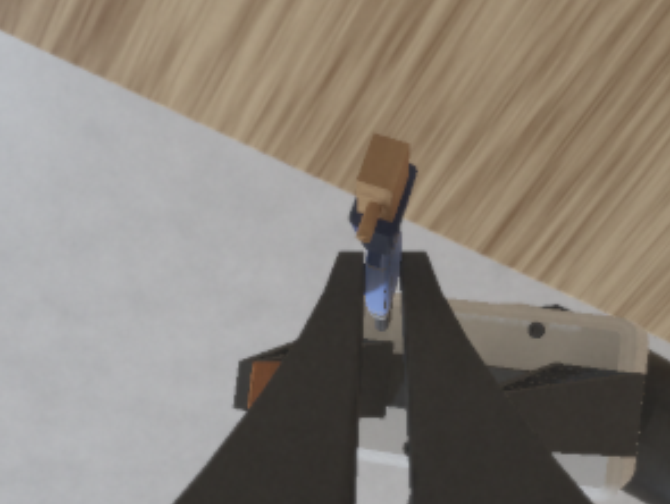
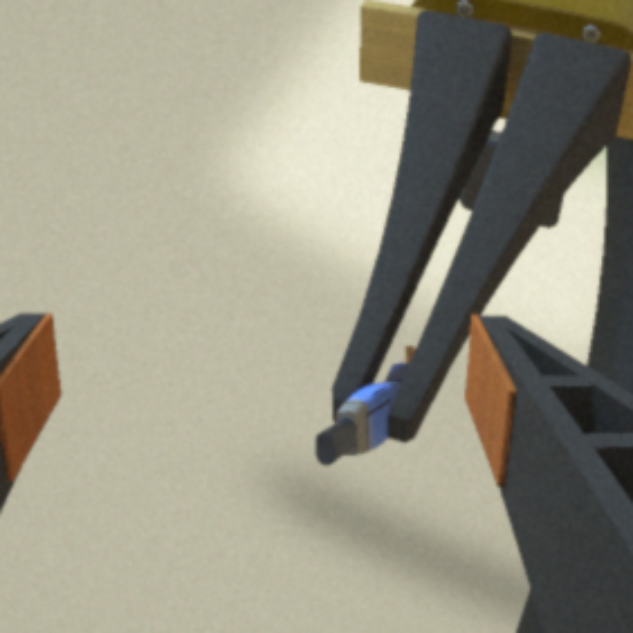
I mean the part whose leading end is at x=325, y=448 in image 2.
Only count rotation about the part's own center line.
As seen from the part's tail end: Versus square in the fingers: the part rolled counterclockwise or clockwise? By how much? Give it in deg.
Clockwise, 18°
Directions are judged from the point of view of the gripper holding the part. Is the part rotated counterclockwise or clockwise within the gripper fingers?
Clockwise
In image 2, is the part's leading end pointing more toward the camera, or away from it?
Toward
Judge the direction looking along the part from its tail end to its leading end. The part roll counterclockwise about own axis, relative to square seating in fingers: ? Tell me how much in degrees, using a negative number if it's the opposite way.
-18
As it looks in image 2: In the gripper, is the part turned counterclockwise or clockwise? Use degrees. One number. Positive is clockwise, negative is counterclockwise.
-18
